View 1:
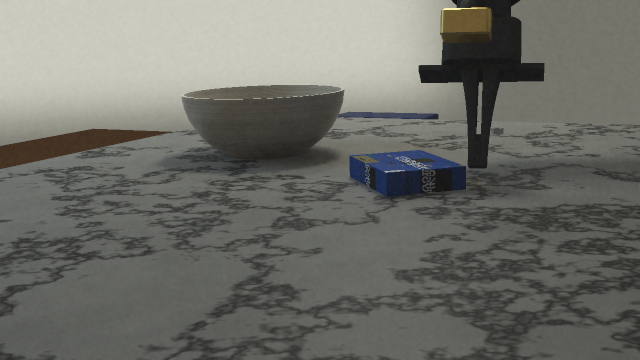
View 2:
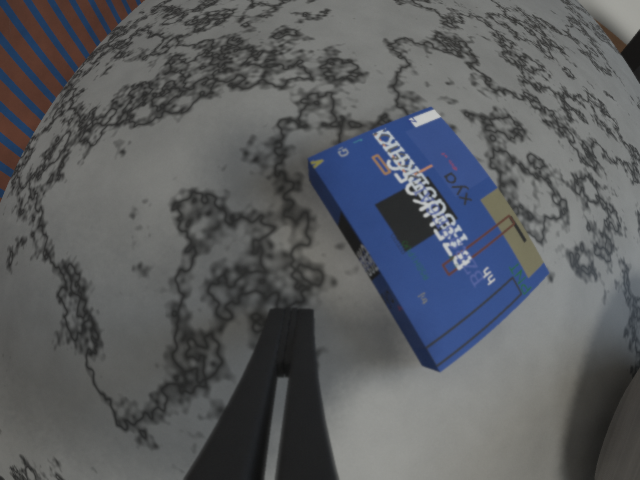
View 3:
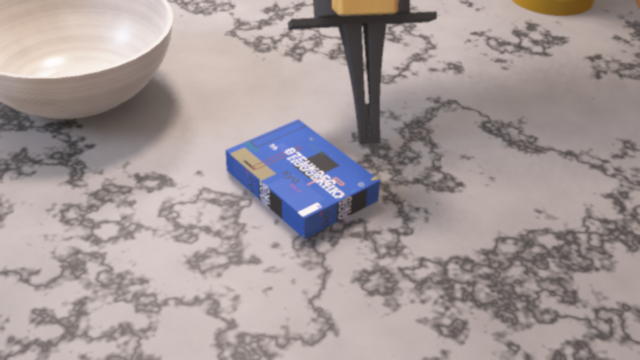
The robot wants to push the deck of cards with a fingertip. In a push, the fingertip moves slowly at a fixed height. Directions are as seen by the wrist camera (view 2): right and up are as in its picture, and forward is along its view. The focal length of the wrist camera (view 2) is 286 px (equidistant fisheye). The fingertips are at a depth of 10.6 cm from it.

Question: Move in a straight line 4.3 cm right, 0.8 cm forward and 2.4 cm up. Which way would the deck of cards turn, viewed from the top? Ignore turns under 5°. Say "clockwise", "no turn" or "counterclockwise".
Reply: no turn

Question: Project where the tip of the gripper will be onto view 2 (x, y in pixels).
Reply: [399, 249]

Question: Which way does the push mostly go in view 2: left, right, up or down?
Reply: right

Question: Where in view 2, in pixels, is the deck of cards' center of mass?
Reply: [434, 224]

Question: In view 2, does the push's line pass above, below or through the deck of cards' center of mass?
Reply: Through it
